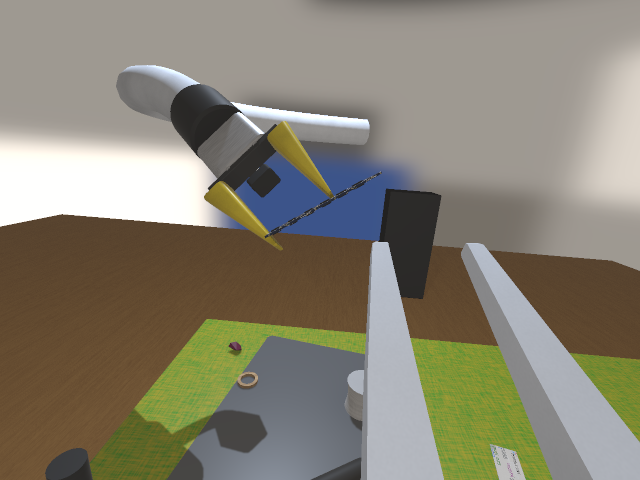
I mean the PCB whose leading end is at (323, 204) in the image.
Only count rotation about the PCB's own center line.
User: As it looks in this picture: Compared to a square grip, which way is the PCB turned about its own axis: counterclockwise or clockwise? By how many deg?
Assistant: clockwise, 14.5°
